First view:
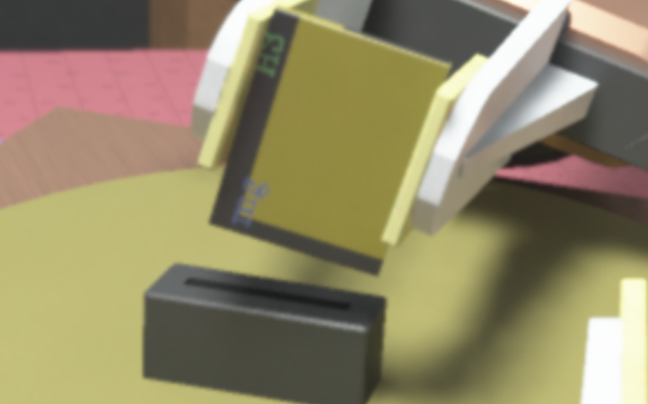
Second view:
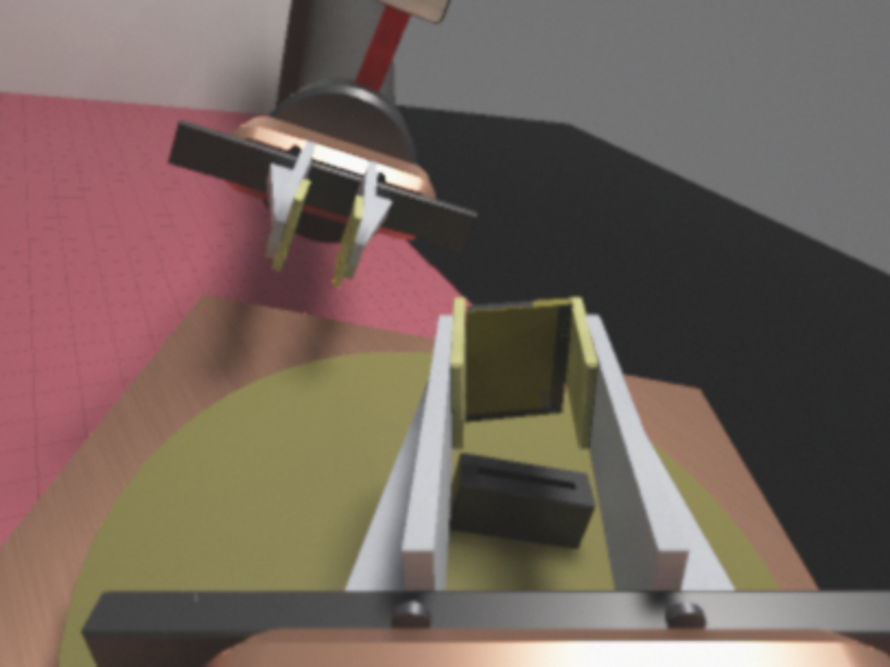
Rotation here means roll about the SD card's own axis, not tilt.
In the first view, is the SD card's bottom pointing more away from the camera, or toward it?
Away
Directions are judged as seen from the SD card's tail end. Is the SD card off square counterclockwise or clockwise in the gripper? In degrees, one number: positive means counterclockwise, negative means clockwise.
+9
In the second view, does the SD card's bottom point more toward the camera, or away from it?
Away
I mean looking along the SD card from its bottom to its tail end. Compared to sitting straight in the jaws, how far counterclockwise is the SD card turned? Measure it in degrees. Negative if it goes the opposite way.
-9
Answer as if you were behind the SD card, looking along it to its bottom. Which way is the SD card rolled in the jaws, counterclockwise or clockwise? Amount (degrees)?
Counterclockwise, 9 degrees
